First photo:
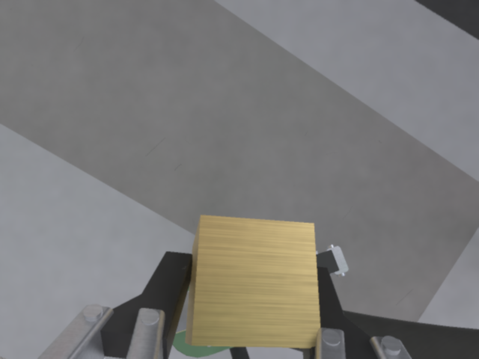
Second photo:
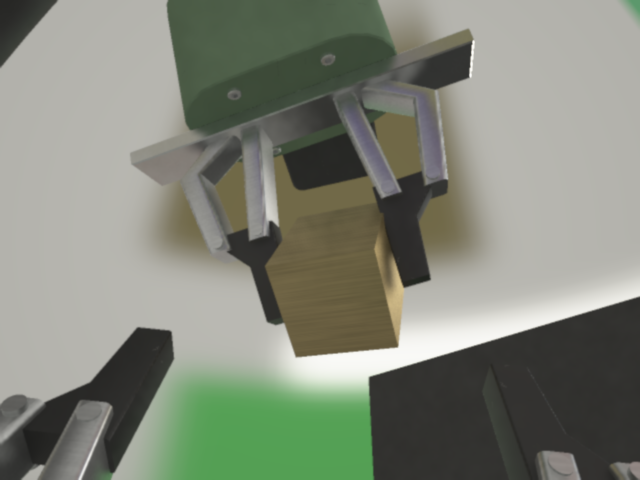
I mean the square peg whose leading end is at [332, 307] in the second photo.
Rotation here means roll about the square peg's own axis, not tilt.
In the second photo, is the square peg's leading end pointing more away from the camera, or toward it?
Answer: toward
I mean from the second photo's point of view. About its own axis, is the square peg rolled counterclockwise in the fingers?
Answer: no
